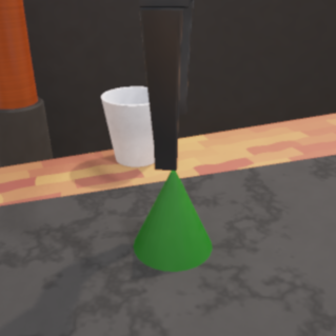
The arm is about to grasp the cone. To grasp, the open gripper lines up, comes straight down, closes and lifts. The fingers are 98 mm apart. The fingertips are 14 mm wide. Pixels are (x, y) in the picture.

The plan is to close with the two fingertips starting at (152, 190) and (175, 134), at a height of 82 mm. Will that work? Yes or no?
No
